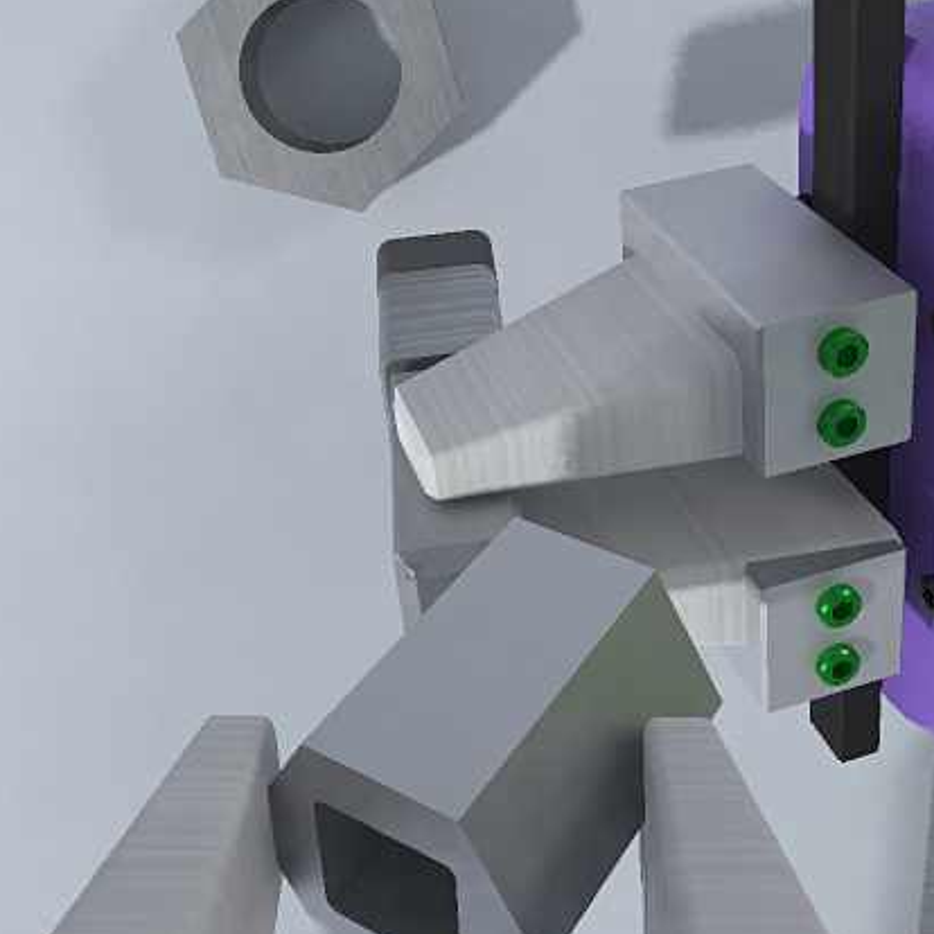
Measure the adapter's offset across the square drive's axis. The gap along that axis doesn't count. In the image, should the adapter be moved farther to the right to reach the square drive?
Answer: No
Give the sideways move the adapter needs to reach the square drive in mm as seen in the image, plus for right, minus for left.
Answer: -10.6 mm
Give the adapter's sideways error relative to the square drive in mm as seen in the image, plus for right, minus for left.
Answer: +10.6 mm
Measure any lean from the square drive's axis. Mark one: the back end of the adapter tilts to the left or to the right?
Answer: left
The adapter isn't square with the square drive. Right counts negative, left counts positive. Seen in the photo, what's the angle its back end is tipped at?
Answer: 36°
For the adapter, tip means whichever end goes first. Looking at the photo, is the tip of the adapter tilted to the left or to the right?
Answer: To the right.
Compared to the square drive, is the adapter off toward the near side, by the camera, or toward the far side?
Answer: Toward the near side, 0.8 mm.
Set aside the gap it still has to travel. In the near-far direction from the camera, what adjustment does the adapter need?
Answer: Move it farther from the camera.
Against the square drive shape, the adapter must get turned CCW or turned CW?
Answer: CCW
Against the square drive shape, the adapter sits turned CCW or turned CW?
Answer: CW
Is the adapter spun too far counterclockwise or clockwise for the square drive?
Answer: Clockwise
